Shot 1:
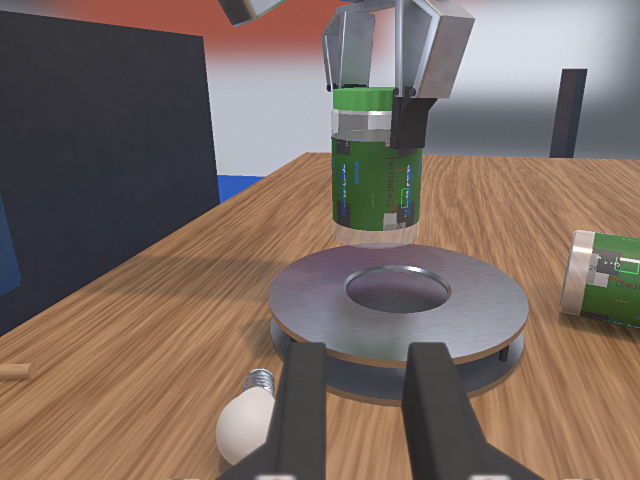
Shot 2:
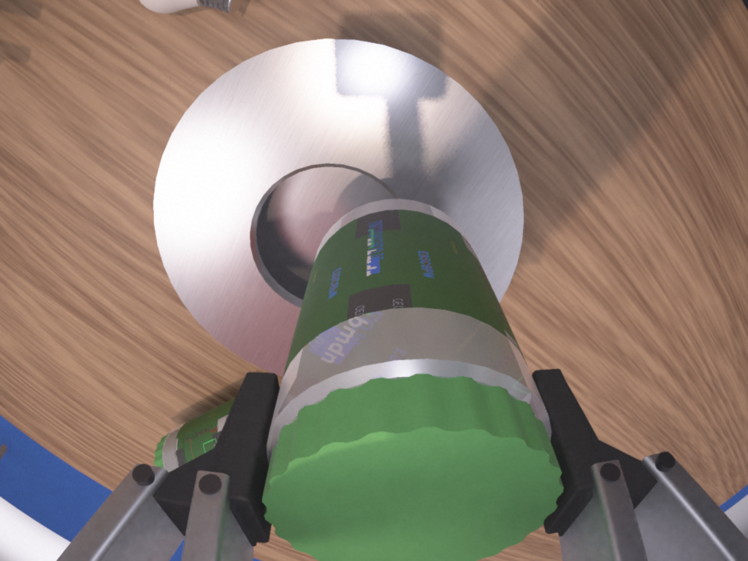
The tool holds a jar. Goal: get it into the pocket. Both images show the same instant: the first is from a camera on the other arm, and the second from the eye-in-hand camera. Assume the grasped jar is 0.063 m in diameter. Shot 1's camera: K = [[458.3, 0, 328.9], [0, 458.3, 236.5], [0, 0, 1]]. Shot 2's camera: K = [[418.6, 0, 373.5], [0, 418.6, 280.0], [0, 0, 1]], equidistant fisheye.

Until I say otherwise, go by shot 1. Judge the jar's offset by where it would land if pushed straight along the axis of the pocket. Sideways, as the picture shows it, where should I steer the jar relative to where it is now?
Further right
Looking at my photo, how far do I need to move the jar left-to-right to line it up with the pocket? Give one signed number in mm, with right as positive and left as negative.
+16.4 mm
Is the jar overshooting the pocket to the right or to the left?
left
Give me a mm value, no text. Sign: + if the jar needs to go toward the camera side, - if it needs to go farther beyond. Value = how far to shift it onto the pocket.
22.8
